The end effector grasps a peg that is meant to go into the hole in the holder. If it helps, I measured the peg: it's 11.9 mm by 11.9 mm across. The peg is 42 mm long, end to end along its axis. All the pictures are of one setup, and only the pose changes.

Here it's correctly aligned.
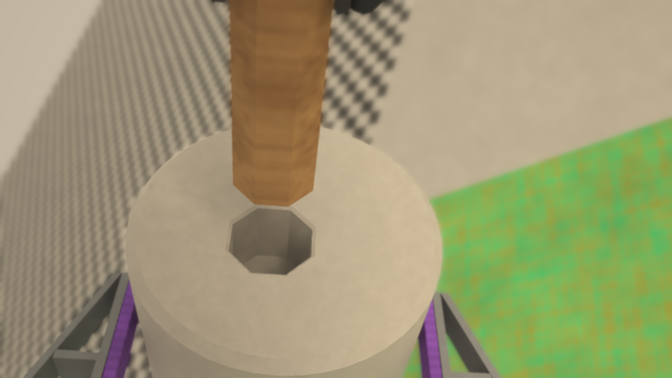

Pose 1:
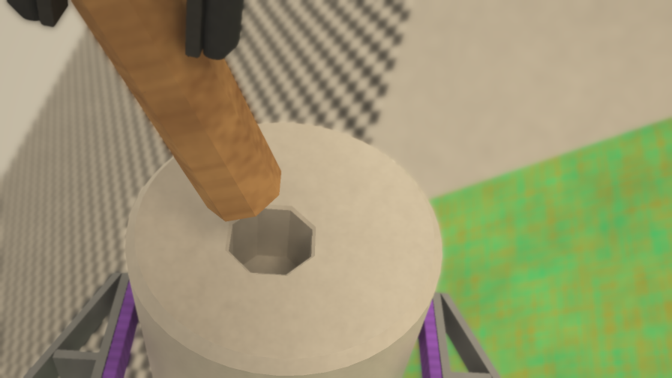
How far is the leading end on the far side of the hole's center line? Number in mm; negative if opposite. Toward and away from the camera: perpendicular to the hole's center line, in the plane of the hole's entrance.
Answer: +1.3

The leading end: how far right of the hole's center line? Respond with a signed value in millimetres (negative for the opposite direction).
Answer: -4.5

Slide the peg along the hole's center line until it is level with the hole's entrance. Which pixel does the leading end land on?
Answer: (244, 231)

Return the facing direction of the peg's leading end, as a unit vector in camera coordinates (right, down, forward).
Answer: [0.27, 0.64, 0.72]

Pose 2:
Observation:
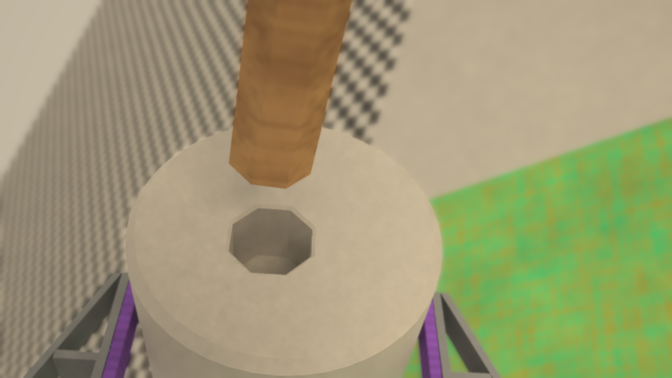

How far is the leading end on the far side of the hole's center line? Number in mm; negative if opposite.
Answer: +0.4

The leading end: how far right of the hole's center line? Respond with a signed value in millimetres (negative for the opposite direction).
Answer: -0.6

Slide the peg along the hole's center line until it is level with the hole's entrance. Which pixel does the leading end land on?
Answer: (268, 236)

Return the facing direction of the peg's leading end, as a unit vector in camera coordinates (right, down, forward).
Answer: [-0.19, 0.66, 0.73]

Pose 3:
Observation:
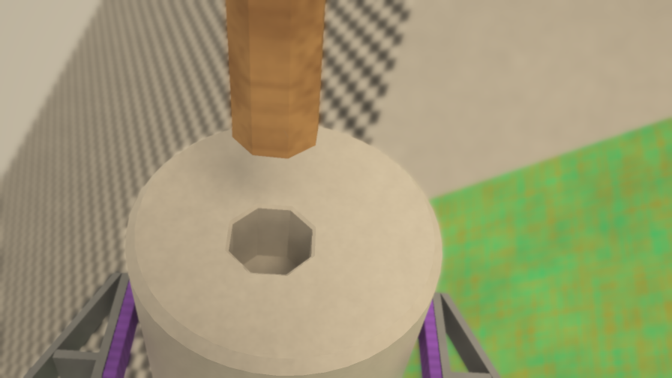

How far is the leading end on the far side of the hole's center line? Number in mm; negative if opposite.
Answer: +1.9

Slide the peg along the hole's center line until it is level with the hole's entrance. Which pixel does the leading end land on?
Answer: (271, 229)

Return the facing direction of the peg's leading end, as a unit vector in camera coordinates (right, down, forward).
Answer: [-0.06, 0.73, 0.68]

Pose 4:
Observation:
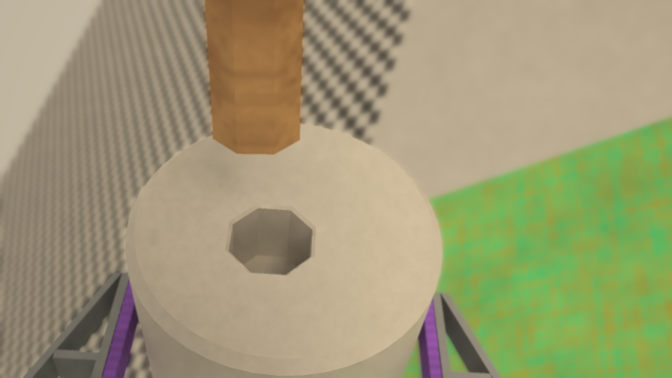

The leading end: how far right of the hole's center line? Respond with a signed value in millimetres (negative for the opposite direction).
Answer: -2.7

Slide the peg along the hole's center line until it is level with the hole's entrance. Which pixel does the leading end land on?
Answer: (255, 237)

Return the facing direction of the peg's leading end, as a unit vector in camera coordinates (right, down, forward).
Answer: [-0.06, 0.78, 0.62]

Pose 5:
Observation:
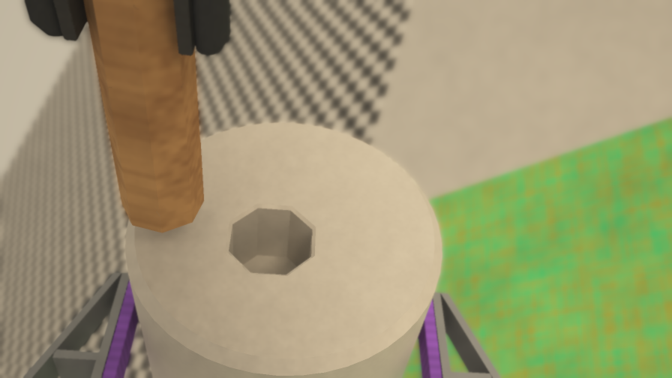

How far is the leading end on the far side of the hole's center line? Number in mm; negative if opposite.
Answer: +3.5

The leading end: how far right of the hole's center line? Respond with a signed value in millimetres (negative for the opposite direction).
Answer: -17.2

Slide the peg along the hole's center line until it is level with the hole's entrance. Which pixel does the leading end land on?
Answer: (166, 227)

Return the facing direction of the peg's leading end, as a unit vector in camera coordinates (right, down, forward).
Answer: [-0.10, 0.70, 0.71]
